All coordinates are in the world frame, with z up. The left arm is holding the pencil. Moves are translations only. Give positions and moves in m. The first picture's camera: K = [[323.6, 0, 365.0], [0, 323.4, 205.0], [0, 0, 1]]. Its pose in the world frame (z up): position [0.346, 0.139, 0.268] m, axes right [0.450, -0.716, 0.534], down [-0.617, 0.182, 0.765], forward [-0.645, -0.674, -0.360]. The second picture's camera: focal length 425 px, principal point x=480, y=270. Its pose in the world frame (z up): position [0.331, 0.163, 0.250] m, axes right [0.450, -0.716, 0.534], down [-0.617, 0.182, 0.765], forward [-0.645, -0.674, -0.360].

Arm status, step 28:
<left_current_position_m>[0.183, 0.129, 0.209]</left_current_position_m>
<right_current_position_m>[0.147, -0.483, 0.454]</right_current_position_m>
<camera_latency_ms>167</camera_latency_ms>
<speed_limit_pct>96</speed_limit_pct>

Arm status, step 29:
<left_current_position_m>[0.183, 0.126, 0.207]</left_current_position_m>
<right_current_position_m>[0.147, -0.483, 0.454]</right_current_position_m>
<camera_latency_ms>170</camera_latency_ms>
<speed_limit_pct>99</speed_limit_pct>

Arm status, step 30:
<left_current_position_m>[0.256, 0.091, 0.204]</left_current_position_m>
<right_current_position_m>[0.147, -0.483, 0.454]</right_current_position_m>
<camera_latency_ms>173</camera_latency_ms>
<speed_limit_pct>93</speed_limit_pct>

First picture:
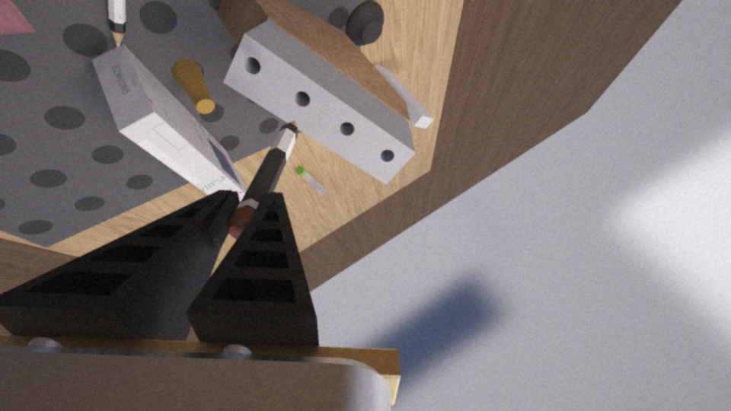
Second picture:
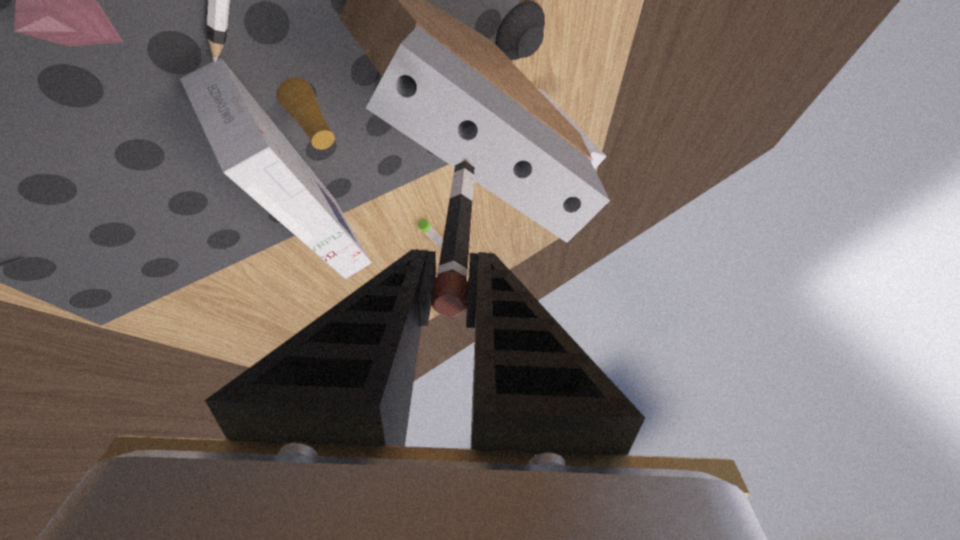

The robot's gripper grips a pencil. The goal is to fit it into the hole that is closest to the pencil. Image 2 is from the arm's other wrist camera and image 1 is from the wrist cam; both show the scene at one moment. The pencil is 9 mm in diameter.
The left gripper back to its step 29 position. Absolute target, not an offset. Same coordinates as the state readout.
[0.183, 0.126, 0.207]
